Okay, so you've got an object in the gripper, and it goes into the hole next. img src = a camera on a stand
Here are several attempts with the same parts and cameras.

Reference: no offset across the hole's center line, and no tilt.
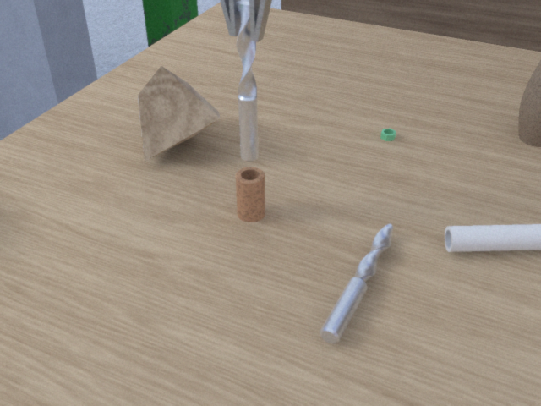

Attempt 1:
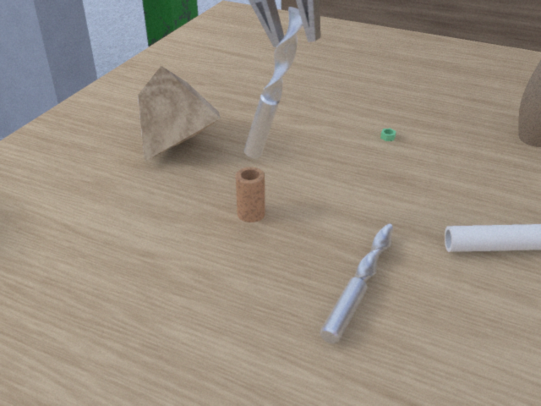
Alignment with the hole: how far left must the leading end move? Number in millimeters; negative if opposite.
2
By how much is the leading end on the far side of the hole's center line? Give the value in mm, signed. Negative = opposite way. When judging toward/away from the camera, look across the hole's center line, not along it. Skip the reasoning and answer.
-8
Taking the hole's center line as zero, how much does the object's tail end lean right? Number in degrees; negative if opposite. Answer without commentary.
14
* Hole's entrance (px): [250, 174]

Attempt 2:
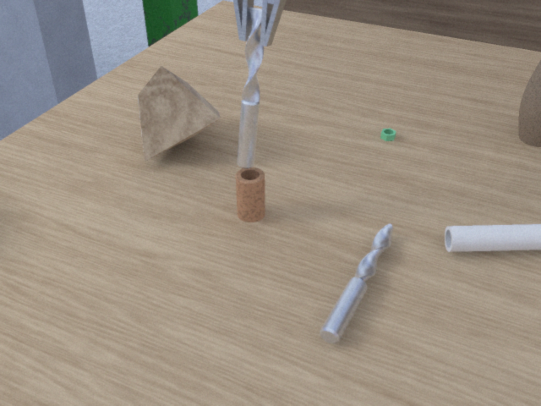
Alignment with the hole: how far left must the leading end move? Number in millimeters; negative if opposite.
-2
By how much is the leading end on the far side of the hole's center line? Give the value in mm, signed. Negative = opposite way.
3
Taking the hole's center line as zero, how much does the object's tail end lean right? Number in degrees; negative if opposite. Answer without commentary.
6
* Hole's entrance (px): [250, 174]

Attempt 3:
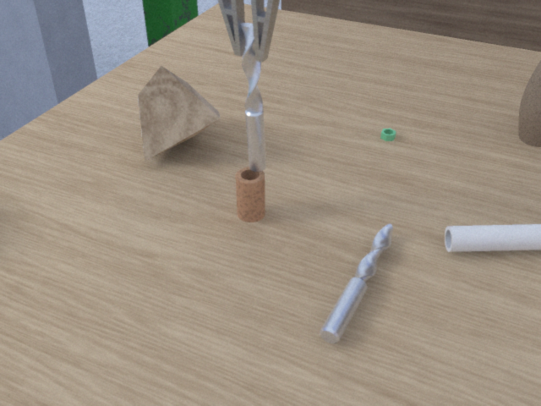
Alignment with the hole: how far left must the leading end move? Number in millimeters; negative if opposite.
5
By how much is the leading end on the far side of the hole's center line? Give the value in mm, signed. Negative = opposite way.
6
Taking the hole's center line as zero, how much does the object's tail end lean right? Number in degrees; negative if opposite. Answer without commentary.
-2
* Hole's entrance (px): [250, 174]

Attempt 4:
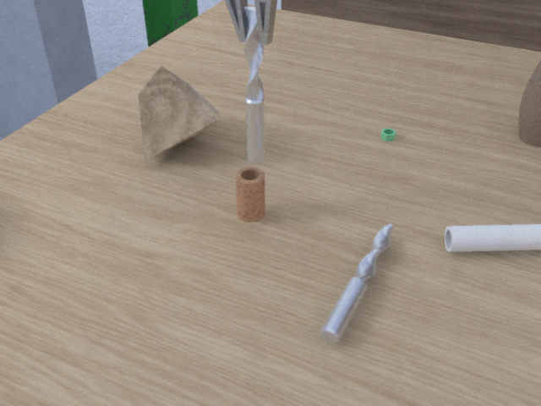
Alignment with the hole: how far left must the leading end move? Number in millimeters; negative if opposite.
4
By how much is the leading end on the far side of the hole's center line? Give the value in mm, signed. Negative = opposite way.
5
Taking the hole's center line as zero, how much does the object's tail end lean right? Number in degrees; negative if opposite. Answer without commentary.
0
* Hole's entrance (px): [250, 174]

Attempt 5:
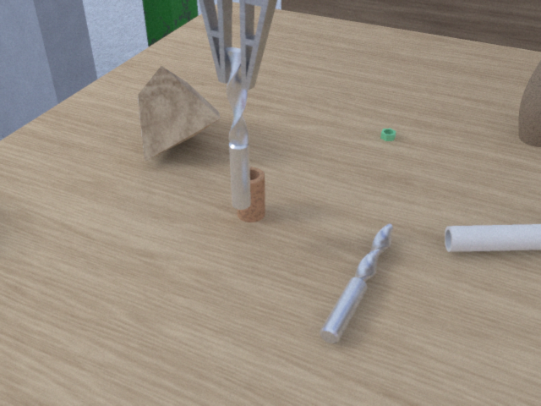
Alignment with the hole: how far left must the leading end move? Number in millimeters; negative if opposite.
-5
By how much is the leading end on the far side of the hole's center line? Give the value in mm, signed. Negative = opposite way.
-30
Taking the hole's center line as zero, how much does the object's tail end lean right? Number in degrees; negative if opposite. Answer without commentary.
0
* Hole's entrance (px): [250, 174]

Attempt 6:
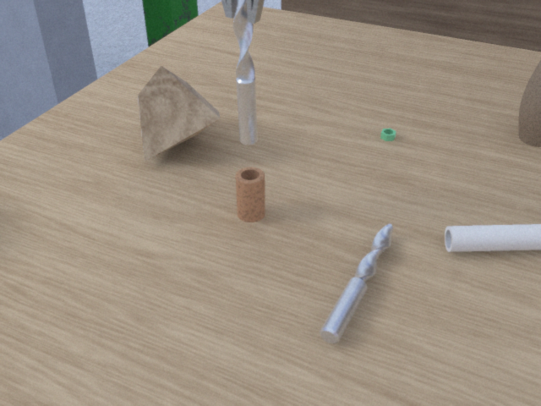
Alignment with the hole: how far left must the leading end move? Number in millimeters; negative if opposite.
0
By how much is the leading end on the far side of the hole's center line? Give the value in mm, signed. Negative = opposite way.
4
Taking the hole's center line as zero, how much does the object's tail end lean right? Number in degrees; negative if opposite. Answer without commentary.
-1
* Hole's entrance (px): [250, 174]

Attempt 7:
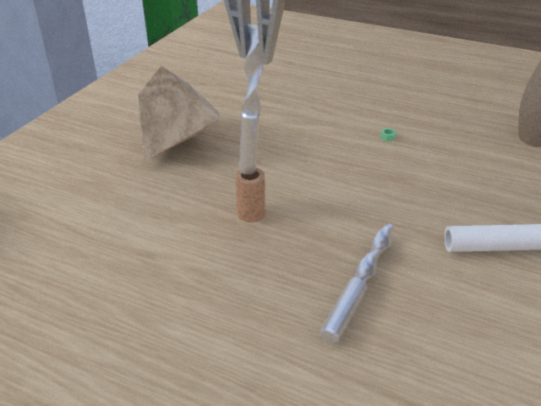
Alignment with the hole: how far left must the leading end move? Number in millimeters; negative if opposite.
-2
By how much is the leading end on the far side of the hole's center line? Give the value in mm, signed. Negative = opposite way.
4
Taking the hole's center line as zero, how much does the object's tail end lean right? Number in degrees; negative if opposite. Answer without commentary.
4
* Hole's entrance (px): [250, 174]
